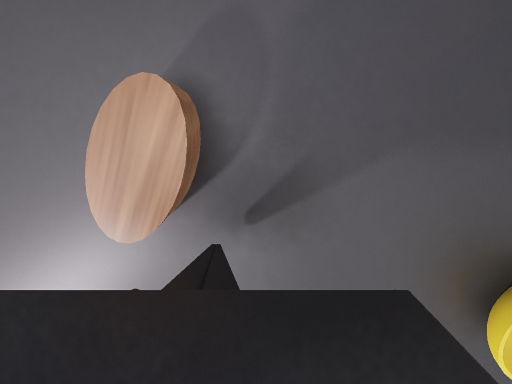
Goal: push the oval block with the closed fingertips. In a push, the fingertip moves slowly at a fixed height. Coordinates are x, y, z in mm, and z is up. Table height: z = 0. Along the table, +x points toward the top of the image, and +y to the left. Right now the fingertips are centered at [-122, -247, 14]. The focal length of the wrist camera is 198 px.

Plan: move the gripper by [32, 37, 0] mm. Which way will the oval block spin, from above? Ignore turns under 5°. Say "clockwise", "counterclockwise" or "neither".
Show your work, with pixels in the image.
The push goes from [216, 249] to [150, 202].
In the image, it goes mostly left.
The center of mass is at [148, 164].
The push's line passes below the center of mass.
Pushing left, below the center of mass, turns it clockwise.
Answer: clockwise

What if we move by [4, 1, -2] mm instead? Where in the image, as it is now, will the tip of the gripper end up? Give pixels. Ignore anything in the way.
[215, 242]

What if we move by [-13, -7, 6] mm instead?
[226, 272]

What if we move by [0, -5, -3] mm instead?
[224, 247]

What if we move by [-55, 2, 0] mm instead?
[218, 315]

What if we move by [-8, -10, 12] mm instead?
[230, 273]
